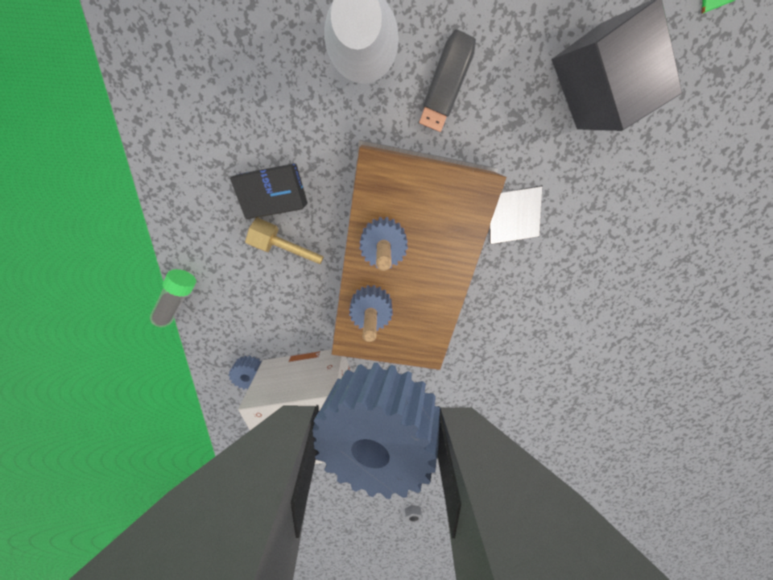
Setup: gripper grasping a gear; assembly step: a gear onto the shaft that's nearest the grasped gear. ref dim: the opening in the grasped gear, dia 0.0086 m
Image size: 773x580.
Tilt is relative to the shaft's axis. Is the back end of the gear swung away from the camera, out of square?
No
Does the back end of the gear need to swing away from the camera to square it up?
Yes
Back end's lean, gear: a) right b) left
b
